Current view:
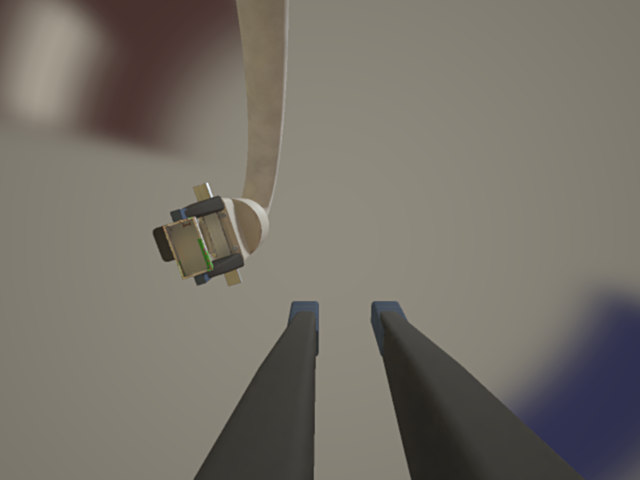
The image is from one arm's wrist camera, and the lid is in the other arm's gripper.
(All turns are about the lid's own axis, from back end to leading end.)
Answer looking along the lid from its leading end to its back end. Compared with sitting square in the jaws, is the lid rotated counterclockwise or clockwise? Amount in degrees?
0 degrees

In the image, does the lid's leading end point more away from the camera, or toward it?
toward
